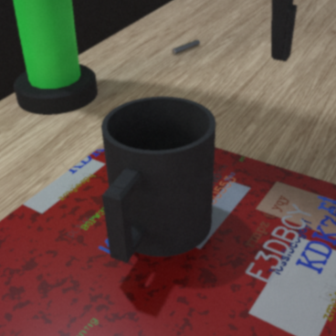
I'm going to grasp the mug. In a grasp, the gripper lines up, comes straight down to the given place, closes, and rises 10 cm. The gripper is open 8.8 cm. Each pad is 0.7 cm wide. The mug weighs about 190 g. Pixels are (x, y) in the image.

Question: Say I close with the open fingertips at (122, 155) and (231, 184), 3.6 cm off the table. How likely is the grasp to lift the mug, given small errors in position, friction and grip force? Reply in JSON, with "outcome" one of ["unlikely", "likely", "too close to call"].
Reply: {"outcome": "too close to call"}
